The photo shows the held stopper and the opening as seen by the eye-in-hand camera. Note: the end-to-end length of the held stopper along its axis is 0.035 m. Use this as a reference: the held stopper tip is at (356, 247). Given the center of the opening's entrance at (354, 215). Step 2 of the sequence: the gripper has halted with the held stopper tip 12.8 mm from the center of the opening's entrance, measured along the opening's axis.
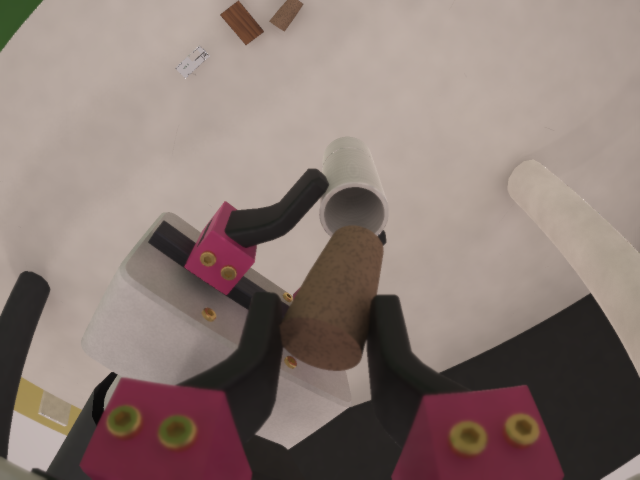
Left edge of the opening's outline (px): (324, 218)
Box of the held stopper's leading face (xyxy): [330, 225, 383, 268]
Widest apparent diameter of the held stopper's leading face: 54 px
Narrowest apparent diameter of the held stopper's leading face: 41 px
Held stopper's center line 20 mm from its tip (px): (337, 298)
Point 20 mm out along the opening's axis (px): (358, 250)
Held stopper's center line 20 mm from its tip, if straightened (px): (361, 292)
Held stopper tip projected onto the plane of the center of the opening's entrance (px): (354, 226)

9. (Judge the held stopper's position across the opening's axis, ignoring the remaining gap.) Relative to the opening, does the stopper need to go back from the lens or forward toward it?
Forward toward the lens, 4 mm.

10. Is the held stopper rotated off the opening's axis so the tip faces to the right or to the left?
Right

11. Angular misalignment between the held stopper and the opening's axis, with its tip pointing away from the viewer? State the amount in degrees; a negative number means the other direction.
-5

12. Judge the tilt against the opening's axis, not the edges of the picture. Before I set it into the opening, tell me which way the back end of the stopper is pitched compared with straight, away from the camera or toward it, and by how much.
Away from the camera by 5°

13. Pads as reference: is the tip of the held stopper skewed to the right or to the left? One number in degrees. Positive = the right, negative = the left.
+17
